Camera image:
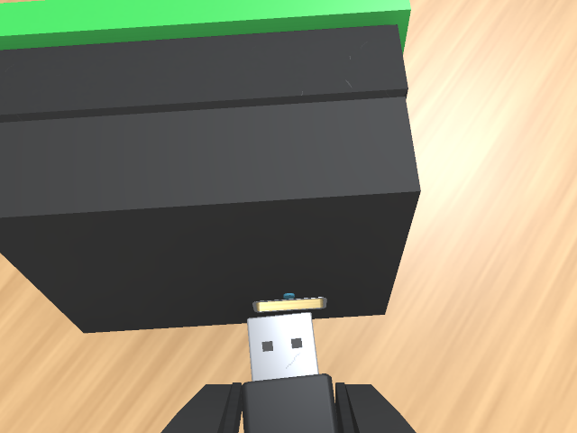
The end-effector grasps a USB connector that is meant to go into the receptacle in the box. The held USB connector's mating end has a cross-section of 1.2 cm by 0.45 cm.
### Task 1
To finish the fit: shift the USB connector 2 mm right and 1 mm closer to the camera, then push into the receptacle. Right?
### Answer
No. Tilt the USB connector's back end 3° left, pivoting on its leading end. Turn it 2° counterclockwise, as seen from its back end. Then make that move, and push it straight in.

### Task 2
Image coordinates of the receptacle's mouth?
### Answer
[289, 304]

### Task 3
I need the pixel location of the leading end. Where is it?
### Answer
[279, 318]

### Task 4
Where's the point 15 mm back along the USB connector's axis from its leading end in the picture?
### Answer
[287, 399]

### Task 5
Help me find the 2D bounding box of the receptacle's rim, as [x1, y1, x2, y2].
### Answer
[255, 298, 323, 311]

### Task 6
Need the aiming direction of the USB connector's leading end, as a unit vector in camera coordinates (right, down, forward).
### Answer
[-0.11, -0.89, 0.44]

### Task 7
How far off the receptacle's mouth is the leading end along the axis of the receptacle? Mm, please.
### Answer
2 mm

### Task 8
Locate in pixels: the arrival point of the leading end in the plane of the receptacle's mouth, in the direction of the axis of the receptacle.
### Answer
[278, 308]

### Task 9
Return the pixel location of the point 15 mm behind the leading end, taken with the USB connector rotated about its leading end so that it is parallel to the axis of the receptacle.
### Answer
[283, 399]

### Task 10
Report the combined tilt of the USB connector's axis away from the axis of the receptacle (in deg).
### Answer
3°
